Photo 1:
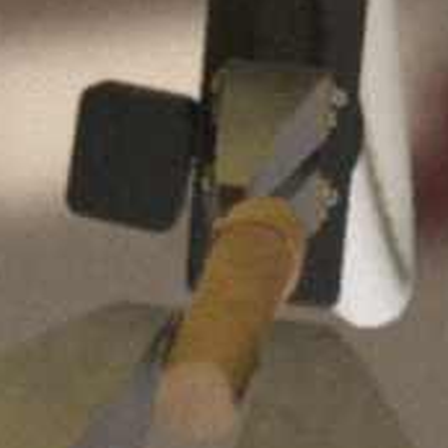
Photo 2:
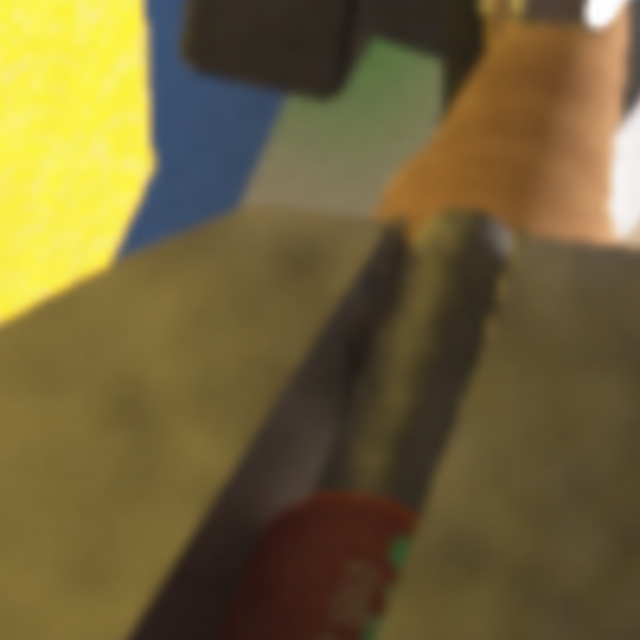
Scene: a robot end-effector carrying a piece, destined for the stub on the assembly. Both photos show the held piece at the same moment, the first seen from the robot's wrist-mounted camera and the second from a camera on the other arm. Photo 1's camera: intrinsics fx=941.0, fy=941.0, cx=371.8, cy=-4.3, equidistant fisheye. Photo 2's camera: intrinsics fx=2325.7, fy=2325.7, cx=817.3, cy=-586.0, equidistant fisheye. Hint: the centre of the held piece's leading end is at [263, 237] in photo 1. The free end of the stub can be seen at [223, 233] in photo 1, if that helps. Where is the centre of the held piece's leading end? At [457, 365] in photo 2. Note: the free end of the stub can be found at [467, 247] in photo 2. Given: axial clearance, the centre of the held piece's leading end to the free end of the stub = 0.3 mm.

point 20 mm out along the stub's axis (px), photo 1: [210, 259]
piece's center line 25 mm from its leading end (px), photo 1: [249, 272]
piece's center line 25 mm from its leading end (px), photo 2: [504, 222]
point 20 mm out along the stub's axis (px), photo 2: [501, 145]
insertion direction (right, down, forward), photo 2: [0.03, 0.00, -1.00]
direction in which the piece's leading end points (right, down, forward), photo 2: [0.01, 0.02, -1.00]
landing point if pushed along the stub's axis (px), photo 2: [456, 367]
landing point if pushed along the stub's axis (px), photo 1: [263, 236]

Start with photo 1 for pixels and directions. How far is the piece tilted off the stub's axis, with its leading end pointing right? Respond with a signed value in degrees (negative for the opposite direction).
1.1

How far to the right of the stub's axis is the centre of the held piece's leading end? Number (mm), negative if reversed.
8

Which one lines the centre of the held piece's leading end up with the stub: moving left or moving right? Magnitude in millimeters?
8 mm left

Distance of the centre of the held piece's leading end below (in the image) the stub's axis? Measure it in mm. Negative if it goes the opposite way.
0
